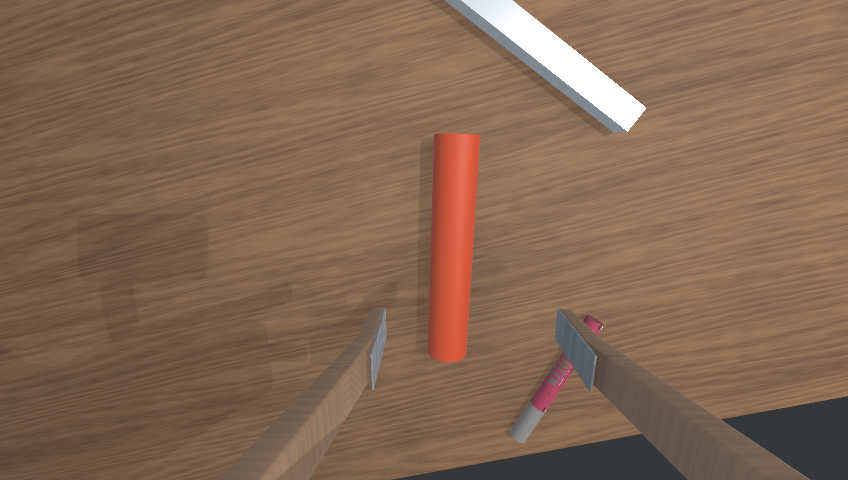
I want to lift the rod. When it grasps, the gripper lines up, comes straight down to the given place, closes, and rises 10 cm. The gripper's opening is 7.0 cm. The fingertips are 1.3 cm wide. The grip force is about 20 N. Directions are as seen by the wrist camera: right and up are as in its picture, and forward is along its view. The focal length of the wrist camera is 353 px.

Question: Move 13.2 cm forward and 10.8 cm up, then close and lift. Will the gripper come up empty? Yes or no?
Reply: No

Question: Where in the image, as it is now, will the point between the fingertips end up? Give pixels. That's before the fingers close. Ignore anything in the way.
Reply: (448, 146)

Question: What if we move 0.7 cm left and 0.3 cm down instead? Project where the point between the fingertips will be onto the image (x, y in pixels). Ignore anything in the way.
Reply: (452, 330)

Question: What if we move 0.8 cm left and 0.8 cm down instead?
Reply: (450, 341)

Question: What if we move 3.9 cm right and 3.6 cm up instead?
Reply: (564, 236)

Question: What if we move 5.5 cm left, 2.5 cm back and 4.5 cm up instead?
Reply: (319, 208)

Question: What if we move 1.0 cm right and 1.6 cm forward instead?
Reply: (487, 314)

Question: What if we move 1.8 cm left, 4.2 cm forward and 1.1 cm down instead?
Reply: (426, 324)

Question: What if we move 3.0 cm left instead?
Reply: (397, 322)

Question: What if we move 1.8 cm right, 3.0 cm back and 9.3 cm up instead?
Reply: (536, 61)
